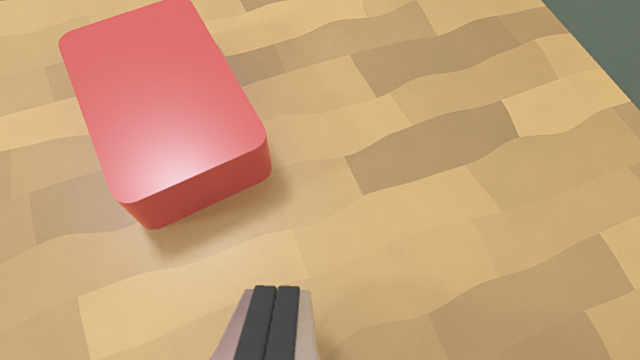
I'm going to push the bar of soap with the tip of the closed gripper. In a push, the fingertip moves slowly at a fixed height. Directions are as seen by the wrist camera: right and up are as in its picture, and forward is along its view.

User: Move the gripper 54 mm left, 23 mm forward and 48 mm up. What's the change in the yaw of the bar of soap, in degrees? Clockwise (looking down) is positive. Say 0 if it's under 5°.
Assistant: 24

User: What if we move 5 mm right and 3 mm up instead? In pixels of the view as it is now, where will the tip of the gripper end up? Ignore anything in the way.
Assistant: (294, 315)
